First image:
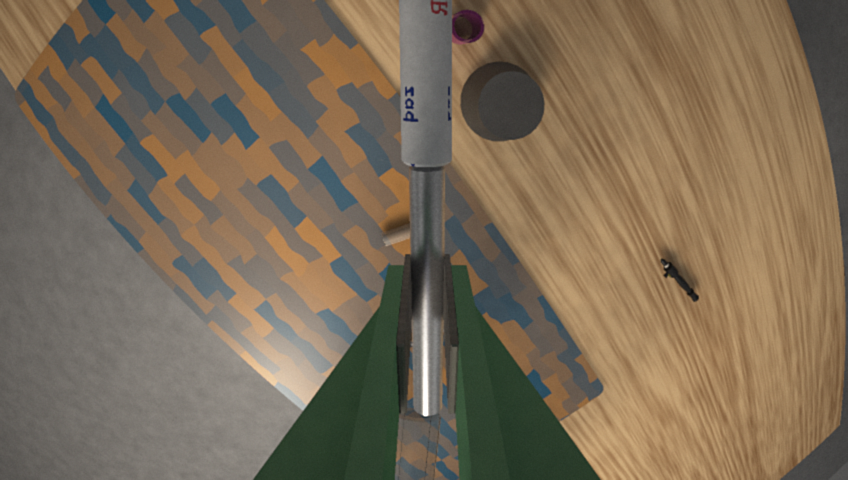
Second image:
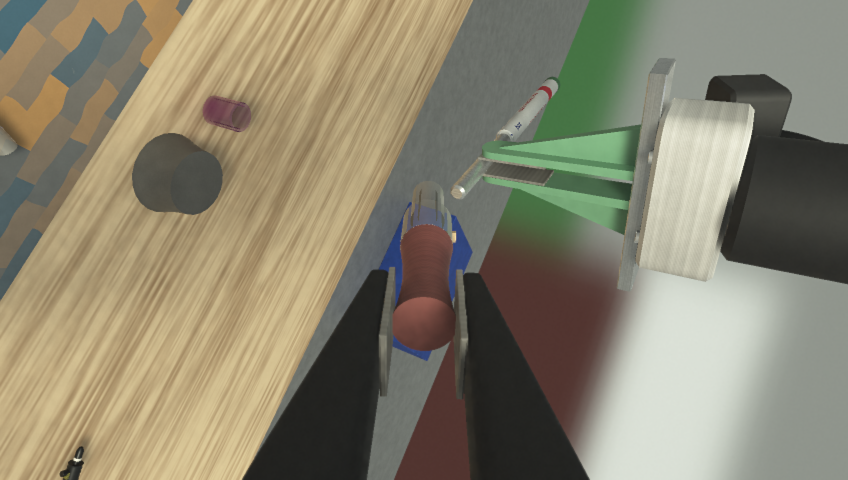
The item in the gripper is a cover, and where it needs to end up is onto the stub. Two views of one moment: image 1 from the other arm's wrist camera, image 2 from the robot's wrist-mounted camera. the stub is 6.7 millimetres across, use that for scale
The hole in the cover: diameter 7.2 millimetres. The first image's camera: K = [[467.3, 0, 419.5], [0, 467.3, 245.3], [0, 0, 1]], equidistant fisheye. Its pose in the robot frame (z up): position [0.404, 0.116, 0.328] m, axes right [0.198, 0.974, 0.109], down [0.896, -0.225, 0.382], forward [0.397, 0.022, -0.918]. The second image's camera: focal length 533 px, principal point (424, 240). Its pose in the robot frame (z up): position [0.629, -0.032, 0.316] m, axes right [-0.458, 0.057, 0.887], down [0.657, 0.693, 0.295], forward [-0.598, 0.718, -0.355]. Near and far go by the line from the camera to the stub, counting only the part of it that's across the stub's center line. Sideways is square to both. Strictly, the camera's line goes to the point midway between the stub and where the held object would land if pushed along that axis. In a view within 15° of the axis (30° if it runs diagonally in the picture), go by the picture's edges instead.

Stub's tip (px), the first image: (427, 409)
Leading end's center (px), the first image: (417, 414)
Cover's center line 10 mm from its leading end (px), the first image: (414, 448)
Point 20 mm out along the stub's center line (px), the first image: (427, 464)
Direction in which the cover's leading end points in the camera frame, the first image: [0.09, -0.99, 0.07]
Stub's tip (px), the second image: (456, 193)
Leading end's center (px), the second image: (428, 194)
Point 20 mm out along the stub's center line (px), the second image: (435, 217)
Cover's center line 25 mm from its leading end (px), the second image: (427, 222)
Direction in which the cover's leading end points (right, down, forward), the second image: [0.02, -0.47, 0.88]
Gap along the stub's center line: 9.0 mm
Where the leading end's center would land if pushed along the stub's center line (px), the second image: (438, 184)
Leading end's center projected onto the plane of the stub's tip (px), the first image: (417, 387)
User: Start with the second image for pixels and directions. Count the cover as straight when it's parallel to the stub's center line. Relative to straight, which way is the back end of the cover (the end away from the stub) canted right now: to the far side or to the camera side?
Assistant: Camera side
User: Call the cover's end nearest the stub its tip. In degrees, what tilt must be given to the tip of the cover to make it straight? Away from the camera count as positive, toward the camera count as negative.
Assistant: -21°
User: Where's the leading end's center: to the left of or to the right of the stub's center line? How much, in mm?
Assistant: Left, 8.0 mm
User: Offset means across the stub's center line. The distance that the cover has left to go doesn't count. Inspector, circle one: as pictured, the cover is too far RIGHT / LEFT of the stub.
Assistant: Left
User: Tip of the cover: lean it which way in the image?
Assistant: Right
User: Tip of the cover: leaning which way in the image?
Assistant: Left
